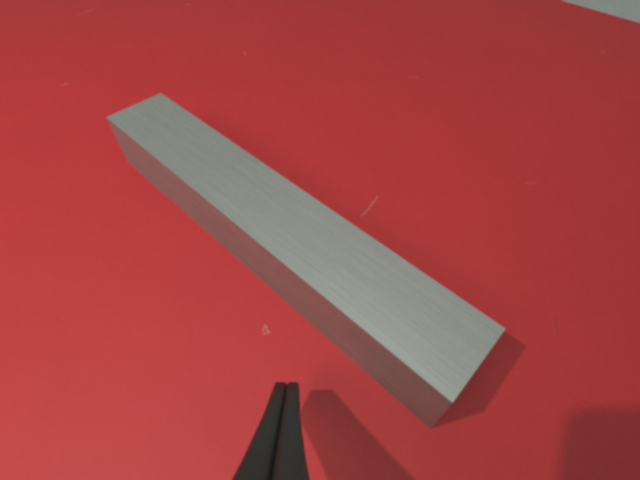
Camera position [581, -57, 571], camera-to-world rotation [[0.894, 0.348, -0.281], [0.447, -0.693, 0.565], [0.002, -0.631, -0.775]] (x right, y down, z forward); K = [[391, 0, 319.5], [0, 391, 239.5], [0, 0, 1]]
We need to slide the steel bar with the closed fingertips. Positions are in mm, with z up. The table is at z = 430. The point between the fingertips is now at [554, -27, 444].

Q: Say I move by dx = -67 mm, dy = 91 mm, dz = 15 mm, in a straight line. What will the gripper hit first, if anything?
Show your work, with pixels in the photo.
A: Path of the gripper's tip: [287, 396] to [257, 140]
Height above the table: 14 mm to 29 mm
After 40 mm, a finger hits the steel bar at [283, 268].
Answer: The steel bar

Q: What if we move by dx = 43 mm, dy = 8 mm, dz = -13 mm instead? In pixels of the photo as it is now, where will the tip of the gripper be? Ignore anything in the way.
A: [417, 449]

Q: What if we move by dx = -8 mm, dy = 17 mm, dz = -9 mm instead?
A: [292, 351]
